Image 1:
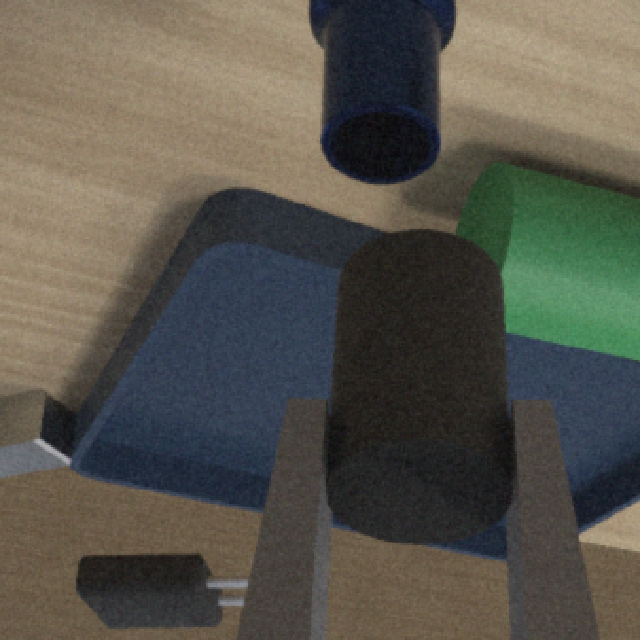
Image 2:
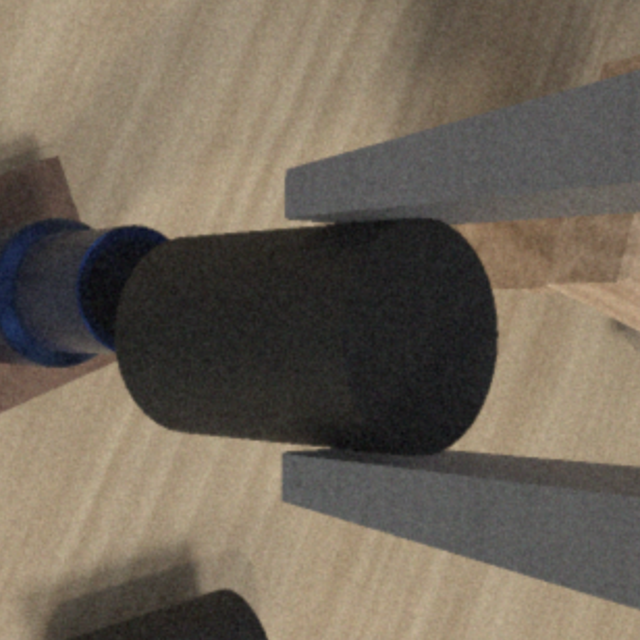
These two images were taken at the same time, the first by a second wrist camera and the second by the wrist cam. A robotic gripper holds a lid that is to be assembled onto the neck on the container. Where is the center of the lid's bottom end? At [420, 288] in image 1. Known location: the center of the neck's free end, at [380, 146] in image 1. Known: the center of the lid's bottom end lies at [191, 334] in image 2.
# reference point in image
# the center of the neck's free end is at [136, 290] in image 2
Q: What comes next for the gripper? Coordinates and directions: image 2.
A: Tilt the lid's tail end 10.0 degrees to the near side, pivoting on its leading end. Move the lid 5 mm toward the top of the picture and 3 mm to the far side. Then guide it straight on.
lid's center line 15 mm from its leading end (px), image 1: [419, 387]
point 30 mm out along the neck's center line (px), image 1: [378, 360]
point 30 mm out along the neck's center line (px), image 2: [286, 285]
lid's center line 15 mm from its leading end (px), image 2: [299, 335]
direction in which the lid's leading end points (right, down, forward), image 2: [-0.64, -0.02, 0.77]
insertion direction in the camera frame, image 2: [-0.49, -0.03, 0.87]
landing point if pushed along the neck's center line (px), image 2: [109, 332]
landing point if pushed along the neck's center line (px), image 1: [420, 164]
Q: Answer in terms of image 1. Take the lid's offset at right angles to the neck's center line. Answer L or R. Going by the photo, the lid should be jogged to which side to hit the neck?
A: L
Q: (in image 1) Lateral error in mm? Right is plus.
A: 5 mm
